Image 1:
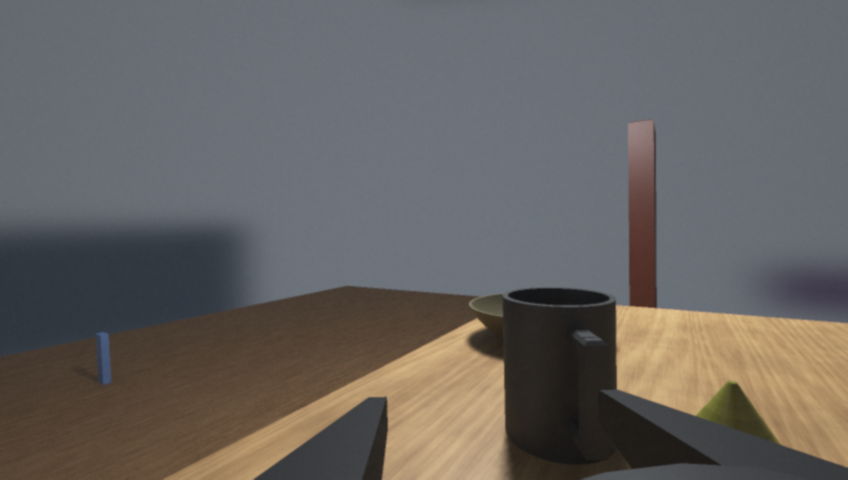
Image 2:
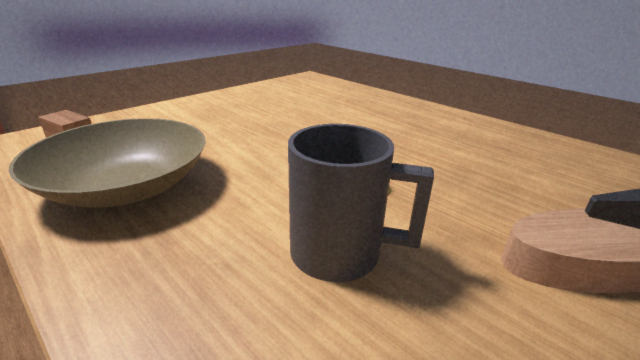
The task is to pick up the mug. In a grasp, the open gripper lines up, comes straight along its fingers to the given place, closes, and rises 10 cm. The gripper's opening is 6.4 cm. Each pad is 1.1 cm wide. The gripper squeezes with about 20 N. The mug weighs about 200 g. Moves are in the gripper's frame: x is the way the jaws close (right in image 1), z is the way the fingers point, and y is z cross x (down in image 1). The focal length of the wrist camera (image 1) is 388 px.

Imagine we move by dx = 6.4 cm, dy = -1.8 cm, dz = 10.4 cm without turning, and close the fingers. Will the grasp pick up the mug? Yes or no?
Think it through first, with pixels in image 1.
Open fingertips: (514, 290) and (626, 287)
Their height above the table: 10.3 cm
Way in: clear.
Between the pads: nothing. They close 1.7 cm to the side of it.
Answer: No

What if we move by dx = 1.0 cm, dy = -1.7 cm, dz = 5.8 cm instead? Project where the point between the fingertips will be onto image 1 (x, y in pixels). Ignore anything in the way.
(489, 309)
